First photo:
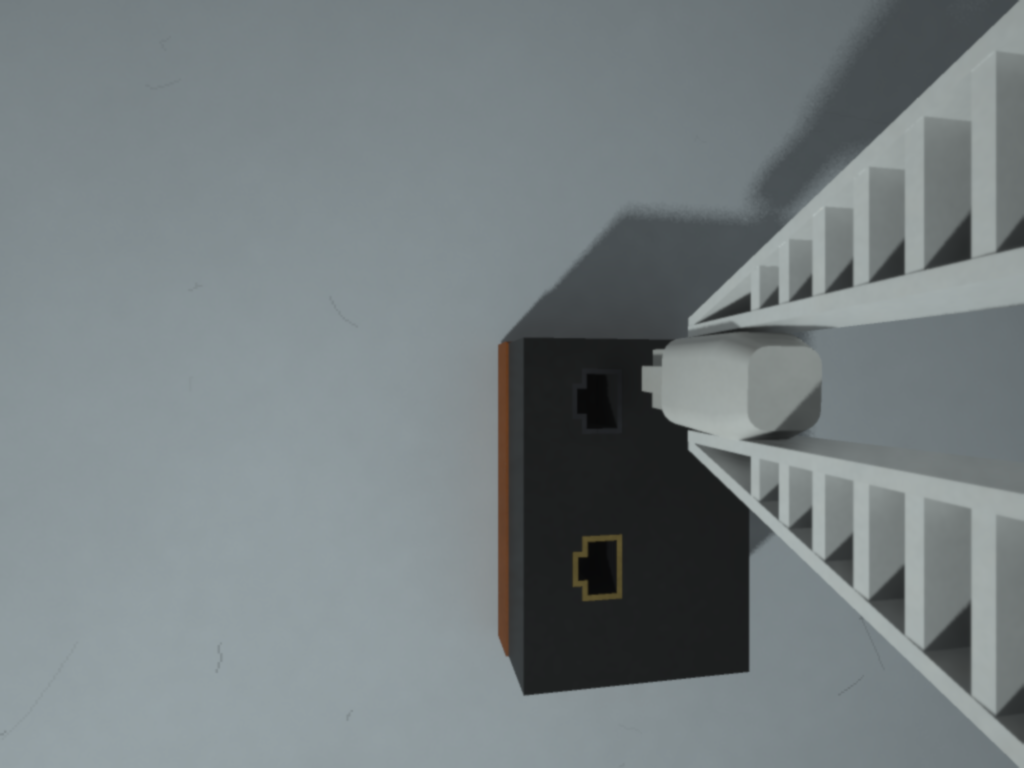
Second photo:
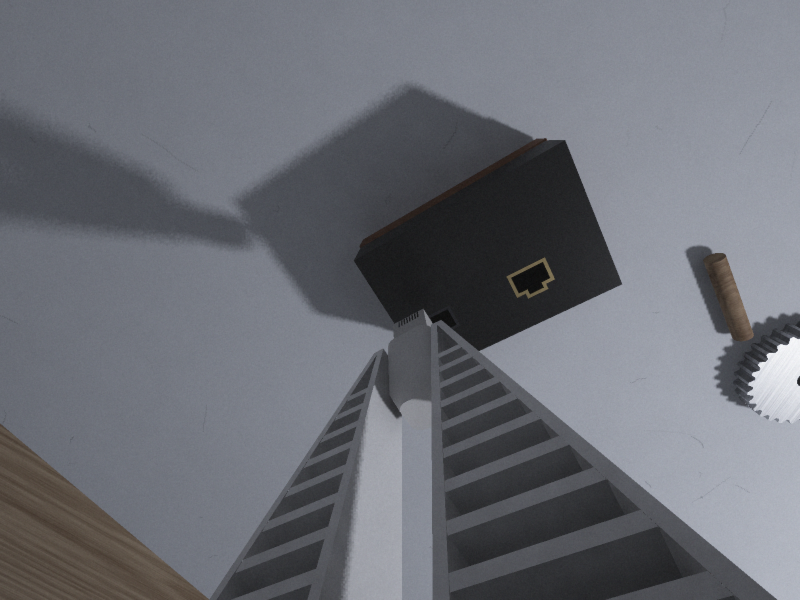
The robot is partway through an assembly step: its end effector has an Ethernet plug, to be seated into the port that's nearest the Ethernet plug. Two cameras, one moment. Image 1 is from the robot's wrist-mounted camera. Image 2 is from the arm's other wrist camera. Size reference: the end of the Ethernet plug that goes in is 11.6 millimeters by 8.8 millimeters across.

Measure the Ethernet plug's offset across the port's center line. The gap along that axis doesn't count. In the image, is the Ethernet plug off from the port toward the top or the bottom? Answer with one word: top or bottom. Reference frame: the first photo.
top
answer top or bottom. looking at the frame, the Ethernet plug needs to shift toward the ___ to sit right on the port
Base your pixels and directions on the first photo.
bottom
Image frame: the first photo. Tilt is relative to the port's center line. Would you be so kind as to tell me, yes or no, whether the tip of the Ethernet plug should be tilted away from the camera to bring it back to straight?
No
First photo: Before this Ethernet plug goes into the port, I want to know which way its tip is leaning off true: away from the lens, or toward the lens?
Away from the lens
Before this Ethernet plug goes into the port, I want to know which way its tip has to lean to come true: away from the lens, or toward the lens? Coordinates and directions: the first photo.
Toward the lens
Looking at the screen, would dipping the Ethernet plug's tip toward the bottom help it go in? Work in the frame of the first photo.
Yes
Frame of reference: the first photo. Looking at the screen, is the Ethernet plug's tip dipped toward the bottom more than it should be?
No
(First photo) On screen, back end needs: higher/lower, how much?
Higher, 2°
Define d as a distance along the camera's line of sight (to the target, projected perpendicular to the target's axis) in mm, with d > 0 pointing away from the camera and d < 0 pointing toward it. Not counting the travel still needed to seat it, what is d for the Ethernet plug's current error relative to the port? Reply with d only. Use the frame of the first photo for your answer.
9.6
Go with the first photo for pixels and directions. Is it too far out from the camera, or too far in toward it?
Too far out from the camera, 9.6 mm.
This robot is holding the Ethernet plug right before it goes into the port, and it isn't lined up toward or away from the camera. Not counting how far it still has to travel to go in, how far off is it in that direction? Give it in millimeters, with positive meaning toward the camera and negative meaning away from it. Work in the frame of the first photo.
-9.6 mm
